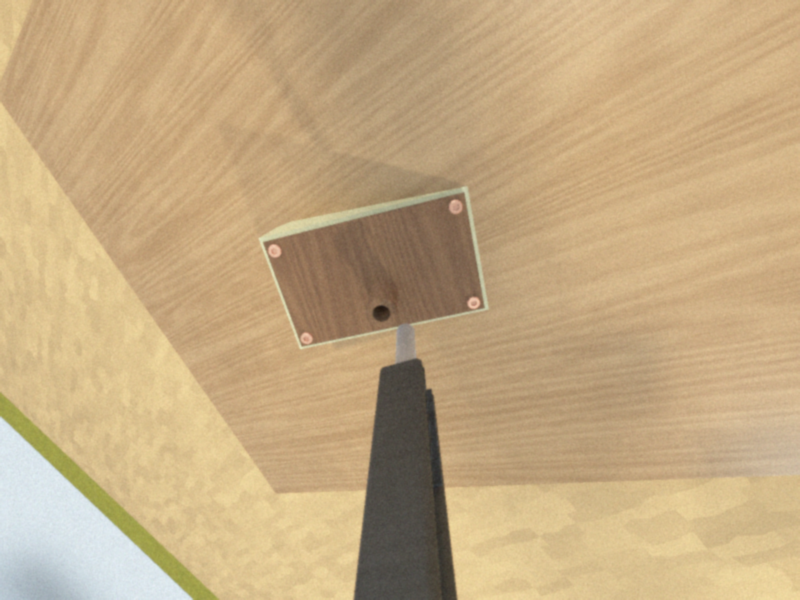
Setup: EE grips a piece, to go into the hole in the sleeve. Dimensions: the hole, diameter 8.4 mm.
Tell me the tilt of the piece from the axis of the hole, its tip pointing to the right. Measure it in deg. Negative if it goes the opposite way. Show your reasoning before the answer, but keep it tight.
Tip at (405, 331)
20 mm back along its center line: (405, 354)
If it were straight, that would be at (405, 354)
The difference has a component of 0.0 px to the right
At about 2.54 px/mm, that's 0.0 / 2.54 = 0.0 mm
Its rear end leans asin(0.0 / 20) = 0° that way
=> 0

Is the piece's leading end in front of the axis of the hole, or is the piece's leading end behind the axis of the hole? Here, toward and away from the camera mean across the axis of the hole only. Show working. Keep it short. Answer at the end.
Tip at (405, 331), hole at (381, 313)
Gap along the axis ≈ 8.4 mm
Pushed straight in, it lands at (405, 323)
Its miss has a component of 8.4 px away from the viewer
Scale that way ≈ 1.97 px/mm
Offset = 8.4 / 1.97 = 4.3 mm
=> Behind
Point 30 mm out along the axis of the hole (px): (376, 344)
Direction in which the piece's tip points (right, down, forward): [0.03, -0.35, 0.93]
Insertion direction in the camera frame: [0.03, -0.35, 0.93]
